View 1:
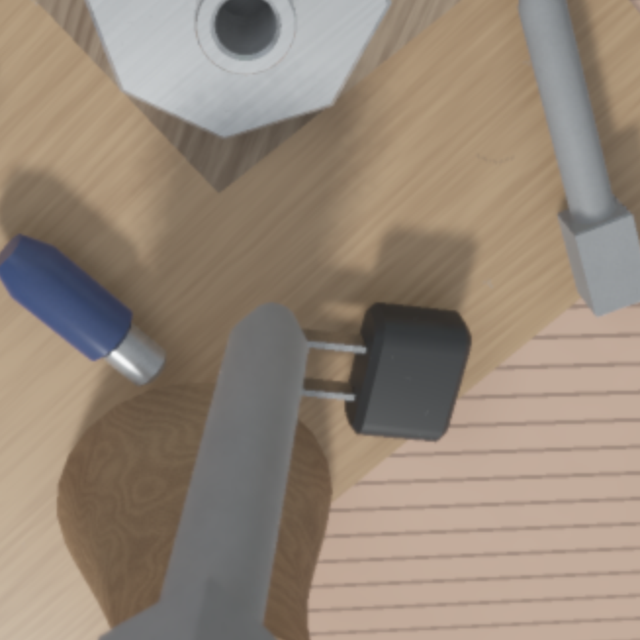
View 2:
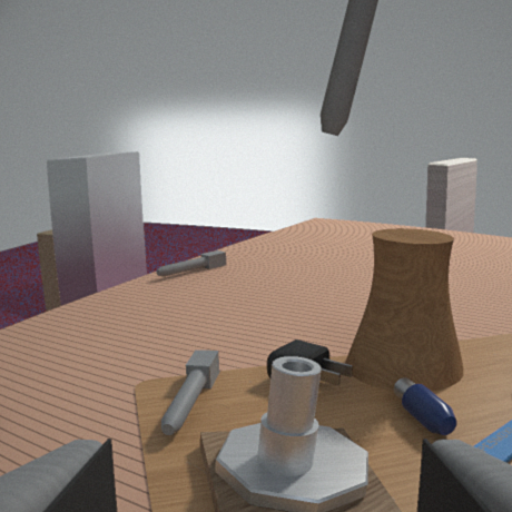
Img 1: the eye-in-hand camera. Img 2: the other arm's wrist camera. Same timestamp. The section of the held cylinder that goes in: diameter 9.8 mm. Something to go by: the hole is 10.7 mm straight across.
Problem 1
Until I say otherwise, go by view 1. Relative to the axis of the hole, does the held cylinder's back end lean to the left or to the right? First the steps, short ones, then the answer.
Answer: Leading end at [273, 323]
50 mm back along its center line: [213, 601]
If it were straight, that would be at [292, 600]
The difference has a component of 78.9 px to the left
At about 10.77 px/mm, that's 78.9 / 10.77 = 7.3 mm
Its back end leans asin(7.3 / 50) = 8° that way, so its leading end points to the right
Answer: Left

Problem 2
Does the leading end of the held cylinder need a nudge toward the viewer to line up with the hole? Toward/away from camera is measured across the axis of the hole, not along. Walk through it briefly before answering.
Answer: View 1: leading end at [273, 323], hole at [245, 26]
View 2: leading end at [329, 134], hole at [296, 365]
Let g be the gap along the axis, d the offset away from view 1's camera, and s the offset to the right in view 1
s ≈ 1.3 mm
In view 1 it looks 35.5 mm out along the axis: 0.31 g + 0.95 d - 0.01 s = 35.5
In view 2 it looks 79.1 mm out along the axis: 0.93 g + 0.35 d + 0.12 s = 79.1
Solving: g = 80.7 mm, d = 11.0 mm
Answer: Yes

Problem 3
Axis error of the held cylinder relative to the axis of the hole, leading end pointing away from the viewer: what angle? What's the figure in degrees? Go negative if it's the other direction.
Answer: 0

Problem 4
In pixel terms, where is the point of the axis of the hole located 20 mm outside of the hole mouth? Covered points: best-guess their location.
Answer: [248, 67]

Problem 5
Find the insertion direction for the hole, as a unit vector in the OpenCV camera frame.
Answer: [-0.01, -0.56, 0.83]

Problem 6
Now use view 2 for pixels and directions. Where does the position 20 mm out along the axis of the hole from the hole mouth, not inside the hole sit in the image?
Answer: [303, 311]

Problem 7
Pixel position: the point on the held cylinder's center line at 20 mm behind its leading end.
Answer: [343, 78]

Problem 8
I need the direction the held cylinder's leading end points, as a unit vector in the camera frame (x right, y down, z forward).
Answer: [-0.23, 0.90, 0.37]

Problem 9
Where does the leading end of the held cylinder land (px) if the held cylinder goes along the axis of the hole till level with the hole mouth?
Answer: [304, 355]

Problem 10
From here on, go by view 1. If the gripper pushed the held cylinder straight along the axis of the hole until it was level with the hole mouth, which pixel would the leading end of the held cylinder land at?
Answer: [256, 85]

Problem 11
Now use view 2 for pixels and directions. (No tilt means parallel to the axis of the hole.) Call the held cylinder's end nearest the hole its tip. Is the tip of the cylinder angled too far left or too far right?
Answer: Too far left

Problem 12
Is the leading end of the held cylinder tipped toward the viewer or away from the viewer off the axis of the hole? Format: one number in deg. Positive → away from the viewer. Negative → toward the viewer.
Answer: 3

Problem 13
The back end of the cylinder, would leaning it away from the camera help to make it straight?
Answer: Yes
